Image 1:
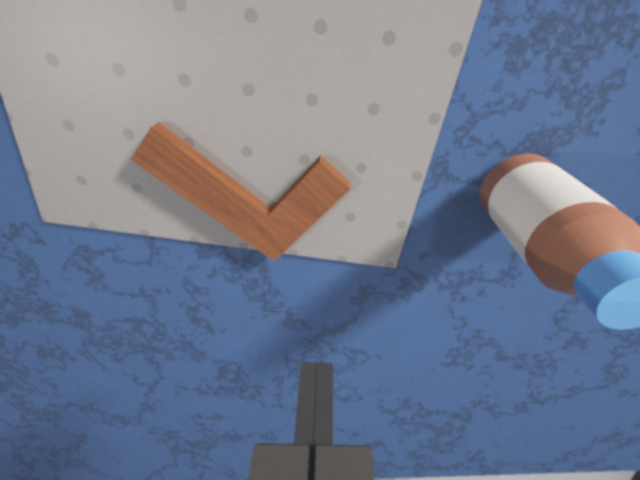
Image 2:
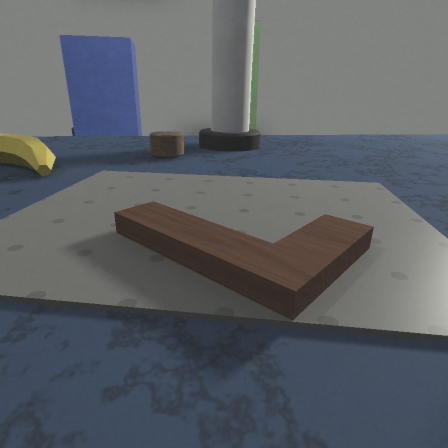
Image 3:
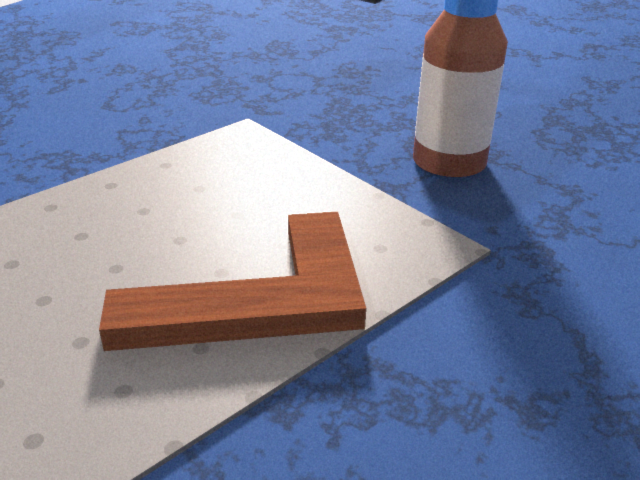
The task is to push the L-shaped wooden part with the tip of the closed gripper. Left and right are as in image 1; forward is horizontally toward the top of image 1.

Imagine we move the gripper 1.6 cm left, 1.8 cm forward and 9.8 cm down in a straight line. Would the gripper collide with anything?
No.
